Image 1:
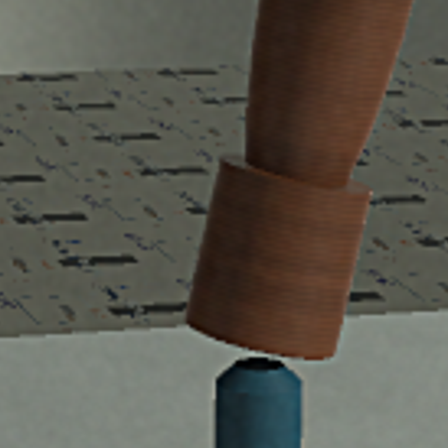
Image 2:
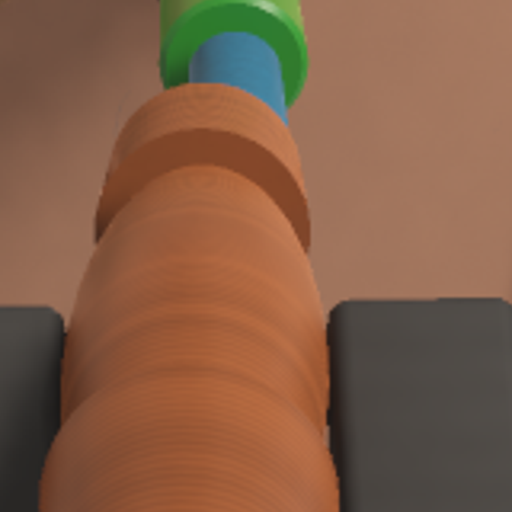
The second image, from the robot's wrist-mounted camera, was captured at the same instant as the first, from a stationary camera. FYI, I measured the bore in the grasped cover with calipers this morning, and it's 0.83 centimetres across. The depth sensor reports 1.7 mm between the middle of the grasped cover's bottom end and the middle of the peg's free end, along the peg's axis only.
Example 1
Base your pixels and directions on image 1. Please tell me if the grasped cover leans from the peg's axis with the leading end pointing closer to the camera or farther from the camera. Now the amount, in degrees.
5 degrees closer
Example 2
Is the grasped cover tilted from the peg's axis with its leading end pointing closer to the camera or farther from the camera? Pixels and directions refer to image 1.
Closer
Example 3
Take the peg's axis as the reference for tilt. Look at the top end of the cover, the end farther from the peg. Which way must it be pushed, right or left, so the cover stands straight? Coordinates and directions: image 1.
Left
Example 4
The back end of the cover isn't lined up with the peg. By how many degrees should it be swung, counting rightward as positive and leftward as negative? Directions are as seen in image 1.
-11°
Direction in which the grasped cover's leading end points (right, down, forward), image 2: [0.02, -0.25, 0.97]
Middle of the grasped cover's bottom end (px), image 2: (205, 175)
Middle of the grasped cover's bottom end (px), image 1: (258, 338)
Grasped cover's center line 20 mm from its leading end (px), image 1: (305, 132)
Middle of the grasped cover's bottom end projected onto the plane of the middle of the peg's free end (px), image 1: (258, 355)
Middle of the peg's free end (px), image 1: (259, 364)
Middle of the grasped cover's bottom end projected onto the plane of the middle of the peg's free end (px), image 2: (204, 166)
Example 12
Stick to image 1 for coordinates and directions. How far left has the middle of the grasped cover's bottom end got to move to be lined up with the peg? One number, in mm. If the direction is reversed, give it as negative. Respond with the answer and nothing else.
-0.1
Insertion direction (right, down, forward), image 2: [-0.01, -0.45, 0.89]
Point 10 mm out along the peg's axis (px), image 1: (261, 260)
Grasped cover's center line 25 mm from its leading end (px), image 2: (200, 273)
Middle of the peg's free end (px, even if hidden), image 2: (241, 175)
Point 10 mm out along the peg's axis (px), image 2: (246, 236)
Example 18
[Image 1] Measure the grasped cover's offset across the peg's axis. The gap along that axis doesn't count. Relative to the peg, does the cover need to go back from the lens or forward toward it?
Forward toward the lens, 3.0 mm.
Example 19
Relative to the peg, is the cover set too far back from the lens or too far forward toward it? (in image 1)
Too far back from the lens, 3.0 mm.
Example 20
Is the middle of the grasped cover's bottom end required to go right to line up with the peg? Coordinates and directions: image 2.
Yes
